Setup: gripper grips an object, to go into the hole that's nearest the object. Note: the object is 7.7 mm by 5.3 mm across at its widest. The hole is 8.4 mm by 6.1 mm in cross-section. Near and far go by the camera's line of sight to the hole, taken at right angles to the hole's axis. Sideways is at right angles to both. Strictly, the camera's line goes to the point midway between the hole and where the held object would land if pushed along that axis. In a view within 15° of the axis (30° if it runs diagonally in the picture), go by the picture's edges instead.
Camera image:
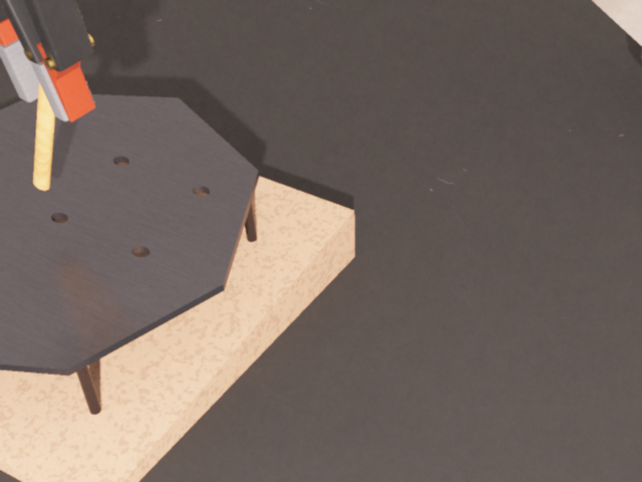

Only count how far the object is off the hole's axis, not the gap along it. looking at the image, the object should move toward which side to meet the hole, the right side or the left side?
the right side

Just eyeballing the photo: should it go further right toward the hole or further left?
It should go further right.

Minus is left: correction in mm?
3 mm

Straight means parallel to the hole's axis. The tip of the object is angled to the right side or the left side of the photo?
It is angled to the left side.

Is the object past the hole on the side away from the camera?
No

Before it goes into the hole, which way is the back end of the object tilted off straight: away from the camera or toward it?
The back end is tilted 17° toward the camera.

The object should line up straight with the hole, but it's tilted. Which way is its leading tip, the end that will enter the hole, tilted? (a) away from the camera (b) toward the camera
a

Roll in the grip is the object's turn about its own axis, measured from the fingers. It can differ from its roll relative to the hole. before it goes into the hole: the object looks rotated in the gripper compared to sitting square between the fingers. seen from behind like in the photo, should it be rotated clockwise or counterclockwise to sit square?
clockwise

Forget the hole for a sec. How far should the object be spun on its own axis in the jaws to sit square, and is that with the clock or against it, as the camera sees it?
17 degrees with the clock

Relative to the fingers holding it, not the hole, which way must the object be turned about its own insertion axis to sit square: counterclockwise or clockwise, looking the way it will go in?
Clockwise
